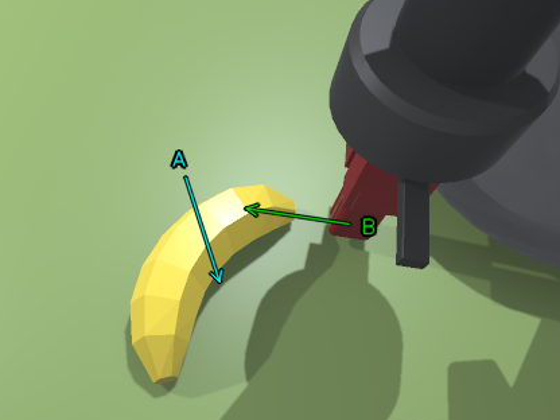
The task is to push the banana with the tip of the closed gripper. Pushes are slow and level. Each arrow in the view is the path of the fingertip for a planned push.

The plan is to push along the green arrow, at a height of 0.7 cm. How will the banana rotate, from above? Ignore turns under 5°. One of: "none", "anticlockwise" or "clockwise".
anticlockwise
